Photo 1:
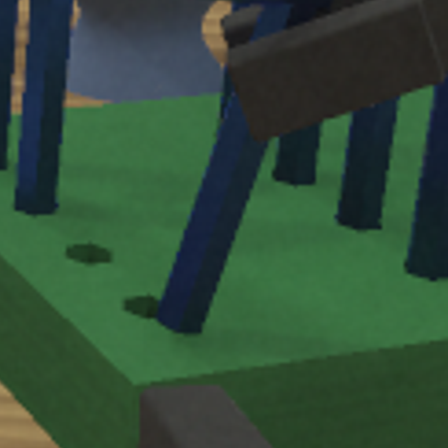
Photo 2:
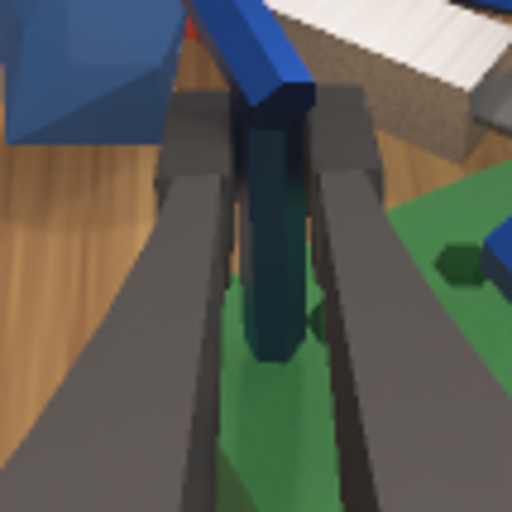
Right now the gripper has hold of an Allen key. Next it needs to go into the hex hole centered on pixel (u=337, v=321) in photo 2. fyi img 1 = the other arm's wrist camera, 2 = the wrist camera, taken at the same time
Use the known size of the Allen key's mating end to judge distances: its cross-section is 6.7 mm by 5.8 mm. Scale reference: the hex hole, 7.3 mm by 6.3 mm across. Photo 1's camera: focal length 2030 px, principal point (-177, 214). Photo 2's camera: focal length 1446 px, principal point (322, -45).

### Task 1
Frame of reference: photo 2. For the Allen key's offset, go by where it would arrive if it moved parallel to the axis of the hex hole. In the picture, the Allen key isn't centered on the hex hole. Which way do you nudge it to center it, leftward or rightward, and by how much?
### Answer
Rightward, 7 mm

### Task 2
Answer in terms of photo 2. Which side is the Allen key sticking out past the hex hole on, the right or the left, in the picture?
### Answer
left

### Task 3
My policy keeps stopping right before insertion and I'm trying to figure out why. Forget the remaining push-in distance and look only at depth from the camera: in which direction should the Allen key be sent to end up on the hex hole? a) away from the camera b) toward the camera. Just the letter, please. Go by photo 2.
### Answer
a

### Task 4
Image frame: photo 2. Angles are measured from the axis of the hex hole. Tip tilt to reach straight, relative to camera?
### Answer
12° toward the camera.

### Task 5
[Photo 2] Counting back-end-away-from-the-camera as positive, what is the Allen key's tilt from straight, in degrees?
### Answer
-12 degrees

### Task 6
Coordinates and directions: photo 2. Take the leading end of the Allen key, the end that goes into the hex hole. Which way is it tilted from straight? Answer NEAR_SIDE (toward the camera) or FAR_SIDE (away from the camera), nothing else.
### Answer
FAR_SIDE
